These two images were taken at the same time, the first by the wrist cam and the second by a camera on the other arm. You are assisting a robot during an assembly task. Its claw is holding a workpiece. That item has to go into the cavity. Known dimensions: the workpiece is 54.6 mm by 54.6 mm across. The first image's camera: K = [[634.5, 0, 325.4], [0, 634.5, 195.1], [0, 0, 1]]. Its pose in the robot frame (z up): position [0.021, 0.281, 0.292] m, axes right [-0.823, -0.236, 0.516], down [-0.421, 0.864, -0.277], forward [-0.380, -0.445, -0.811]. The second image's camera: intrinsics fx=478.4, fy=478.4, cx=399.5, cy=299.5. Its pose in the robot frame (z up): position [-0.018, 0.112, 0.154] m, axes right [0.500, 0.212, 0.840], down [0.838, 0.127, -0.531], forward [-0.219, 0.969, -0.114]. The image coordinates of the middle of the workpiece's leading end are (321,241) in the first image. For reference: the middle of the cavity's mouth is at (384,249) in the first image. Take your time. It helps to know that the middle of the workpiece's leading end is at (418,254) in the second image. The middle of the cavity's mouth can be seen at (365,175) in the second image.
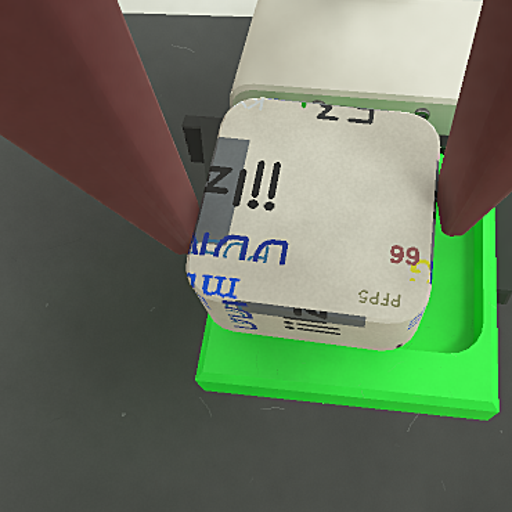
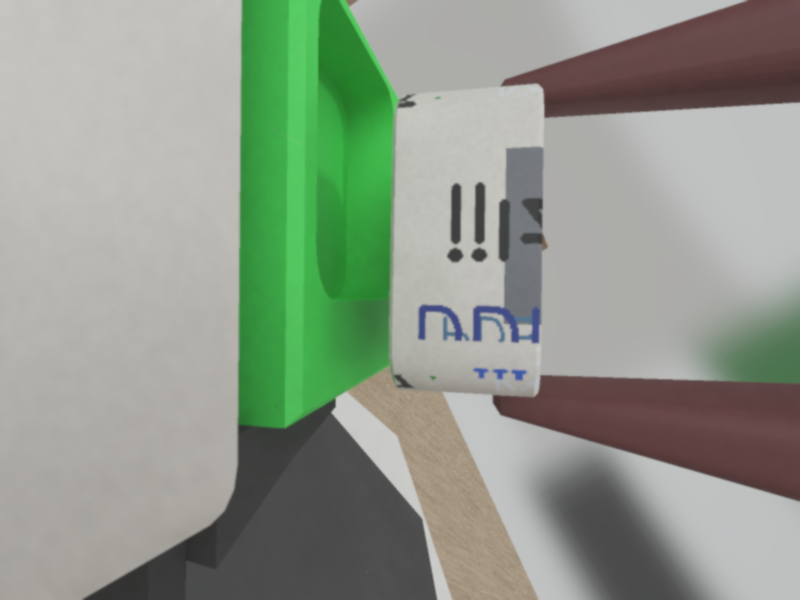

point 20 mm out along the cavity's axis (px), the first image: (389,219)
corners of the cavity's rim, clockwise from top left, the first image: (300,158), (482,173), (483,357), (274,336)
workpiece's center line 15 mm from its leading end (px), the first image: (319,216)
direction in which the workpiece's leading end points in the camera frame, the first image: [0.02, 0.46, 0.89]
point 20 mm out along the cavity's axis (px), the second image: (455,171)
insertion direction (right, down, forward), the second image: [-0.98, -0.01, 0.22]
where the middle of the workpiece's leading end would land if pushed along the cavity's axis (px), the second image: (369,255)
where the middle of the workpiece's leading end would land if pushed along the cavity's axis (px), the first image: (322,257)
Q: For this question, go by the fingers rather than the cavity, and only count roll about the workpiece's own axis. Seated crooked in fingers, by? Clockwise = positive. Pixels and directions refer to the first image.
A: +11°
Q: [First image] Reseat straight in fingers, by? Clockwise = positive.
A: -11°
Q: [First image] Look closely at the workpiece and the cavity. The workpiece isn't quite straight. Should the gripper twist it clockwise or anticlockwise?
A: anticlockwise
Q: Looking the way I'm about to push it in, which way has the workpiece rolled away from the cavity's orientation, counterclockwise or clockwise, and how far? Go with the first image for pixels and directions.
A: Clockwise, 2°.
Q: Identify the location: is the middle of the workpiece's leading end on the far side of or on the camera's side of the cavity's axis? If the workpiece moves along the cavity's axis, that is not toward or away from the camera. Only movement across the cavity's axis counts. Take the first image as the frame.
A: camera's side
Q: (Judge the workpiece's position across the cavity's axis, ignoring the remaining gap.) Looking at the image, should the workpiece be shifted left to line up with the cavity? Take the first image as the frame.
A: No
